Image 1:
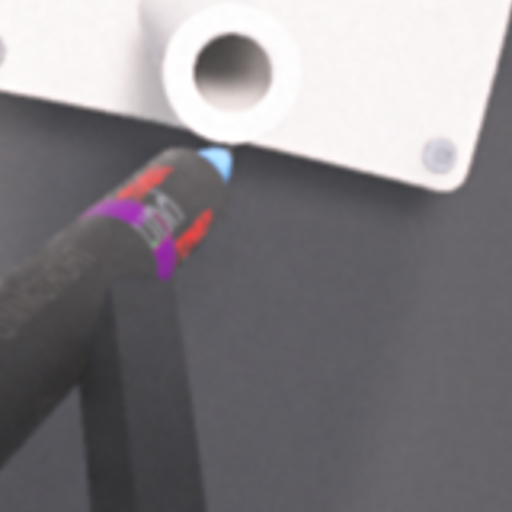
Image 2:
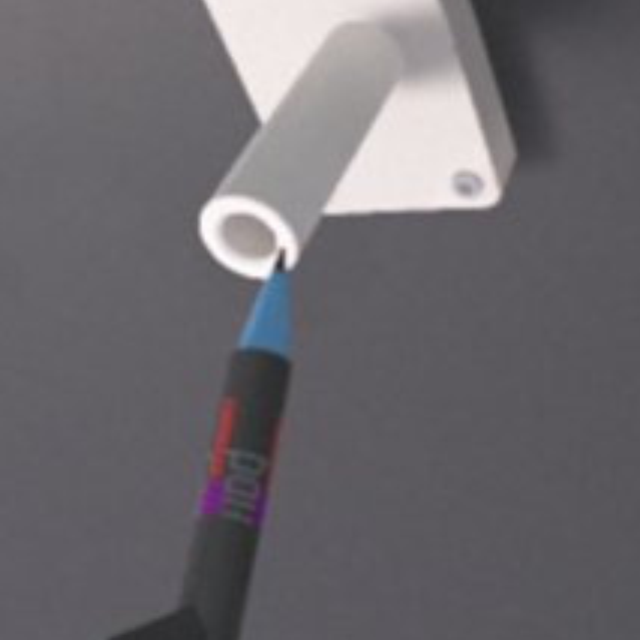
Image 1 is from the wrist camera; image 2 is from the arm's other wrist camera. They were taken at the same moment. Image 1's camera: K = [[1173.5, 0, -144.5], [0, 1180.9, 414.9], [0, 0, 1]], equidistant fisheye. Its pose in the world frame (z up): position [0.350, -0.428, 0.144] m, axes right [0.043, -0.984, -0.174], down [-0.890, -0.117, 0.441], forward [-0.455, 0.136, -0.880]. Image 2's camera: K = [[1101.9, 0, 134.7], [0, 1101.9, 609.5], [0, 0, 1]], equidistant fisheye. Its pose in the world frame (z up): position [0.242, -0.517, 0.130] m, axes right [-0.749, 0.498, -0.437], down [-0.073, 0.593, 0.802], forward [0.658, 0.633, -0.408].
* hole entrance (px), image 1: (234, 75)
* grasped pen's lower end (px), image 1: (228, 152)
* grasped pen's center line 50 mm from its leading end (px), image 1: (54, 316)
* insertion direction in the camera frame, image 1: [0.17, -0.44, 0.88]
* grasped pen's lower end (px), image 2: (283, 247)
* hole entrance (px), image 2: (247, 239)
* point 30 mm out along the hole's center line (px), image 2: (155, 388)
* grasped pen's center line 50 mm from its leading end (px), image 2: (210, 607)
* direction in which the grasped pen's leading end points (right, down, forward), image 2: [0.21, -0.96, 0.19]
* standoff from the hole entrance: 3.3 mm
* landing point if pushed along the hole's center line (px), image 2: (292, 232)
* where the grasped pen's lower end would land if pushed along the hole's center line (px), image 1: (224, 144)

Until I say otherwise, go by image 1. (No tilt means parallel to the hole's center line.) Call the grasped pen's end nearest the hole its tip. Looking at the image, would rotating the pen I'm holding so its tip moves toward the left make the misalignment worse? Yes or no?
No

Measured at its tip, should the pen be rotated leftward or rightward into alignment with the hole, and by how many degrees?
Leftward, 20°

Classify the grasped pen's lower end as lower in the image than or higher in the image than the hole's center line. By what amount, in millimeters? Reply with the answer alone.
lower, 7.5 mm

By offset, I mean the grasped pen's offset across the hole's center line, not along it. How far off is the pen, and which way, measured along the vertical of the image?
7.5 mm toward the bottom

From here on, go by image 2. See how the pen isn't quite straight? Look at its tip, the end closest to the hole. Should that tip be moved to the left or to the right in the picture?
Right

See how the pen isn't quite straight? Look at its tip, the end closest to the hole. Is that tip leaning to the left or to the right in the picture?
Left

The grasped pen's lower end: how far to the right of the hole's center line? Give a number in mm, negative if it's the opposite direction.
4.8
